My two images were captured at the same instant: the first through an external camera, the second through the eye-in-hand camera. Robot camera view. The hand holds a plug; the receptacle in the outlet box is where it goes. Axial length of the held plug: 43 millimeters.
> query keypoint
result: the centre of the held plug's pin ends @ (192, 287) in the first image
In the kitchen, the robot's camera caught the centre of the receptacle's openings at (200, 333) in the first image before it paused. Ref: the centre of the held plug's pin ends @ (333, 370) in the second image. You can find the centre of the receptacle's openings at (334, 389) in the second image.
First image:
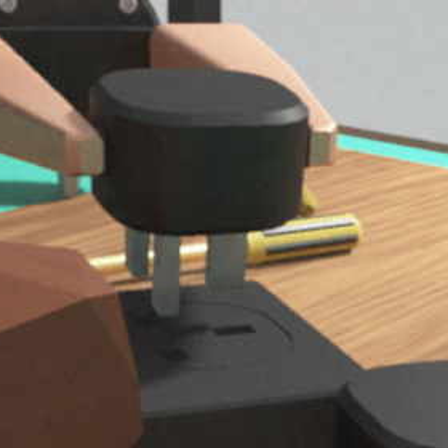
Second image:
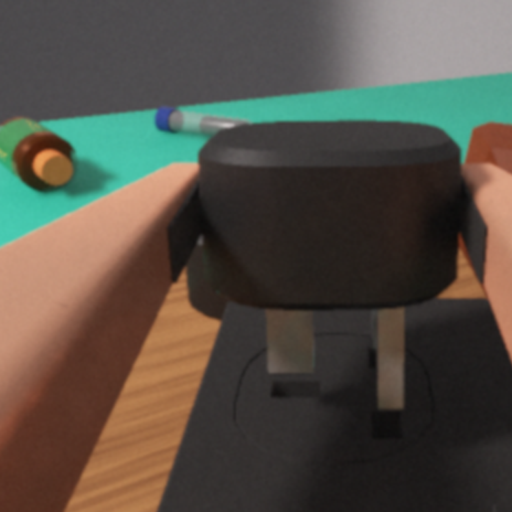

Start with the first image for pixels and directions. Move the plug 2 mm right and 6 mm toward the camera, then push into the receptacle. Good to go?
No. Swing the plug's top 2.1 degrees left and 5.3 degrees away from the camera, pivoting on its tip. Then make that move, and slide it straight in.
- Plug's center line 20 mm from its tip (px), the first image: (195, 200)
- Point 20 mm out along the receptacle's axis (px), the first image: (201, 243)
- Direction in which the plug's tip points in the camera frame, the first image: [-0.09, 0.86, 0.51]
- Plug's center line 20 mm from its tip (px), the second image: (332, 265)
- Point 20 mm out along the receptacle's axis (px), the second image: (333, 295)
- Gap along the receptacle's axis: 8 mm
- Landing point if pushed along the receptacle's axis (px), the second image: (333, 409)
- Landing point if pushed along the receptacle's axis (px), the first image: (192, 323)
